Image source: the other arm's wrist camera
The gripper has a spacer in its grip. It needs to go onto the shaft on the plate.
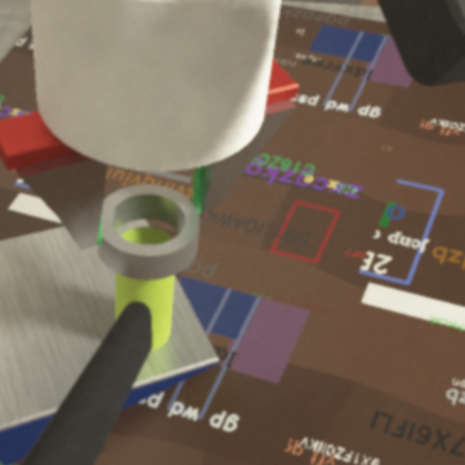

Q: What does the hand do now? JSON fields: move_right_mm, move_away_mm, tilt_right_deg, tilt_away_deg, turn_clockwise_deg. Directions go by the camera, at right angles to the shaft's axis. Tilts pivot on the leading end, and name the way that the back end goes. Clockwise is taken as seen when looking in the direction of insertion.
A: {"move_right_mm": -0.6, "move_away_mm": 1.1, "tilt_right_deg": 0, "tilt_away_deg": 0, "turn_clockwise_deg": 0}
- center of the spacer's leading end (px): x=147, y=243
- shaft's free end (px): x=145, y=247
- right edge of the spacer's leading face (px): x=197, y=245
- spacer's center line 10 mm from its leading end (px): x=148, y=224
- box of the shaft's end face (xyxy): [115, 226, 175, 269]
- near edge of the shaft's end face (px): x=145, y=269
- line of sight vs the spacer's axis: 44.1°
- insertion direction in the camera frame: [-0.16, 0.71, 0.68]
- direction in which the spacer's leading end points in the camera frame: [-0.16, 0.72, 0.68]
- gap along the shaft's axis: 0.0032 m
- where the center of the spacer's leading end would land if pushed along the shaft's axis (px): x=147, y=249
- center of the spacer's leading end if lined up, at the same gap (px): x=145, y=241
